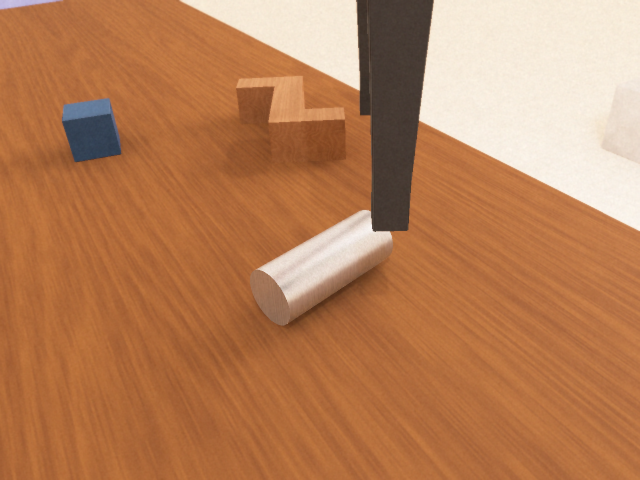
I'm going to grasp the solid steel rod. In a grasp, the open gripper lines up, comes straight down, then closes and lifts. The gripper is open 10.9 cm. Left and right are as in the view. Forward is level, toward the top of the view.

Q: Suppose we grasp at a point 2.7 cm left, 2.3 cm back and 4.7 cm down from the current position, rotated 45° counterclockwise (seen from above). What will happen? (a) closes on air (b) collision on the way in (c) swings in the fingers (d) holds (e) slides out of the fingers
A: d
